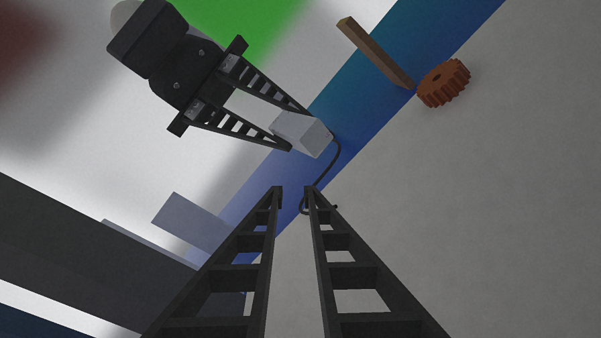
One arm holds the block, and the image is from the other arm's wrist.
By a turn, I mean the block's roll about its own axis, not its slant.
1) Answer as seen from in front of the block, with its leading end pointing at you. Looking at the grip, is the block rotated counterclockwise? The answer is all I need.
No
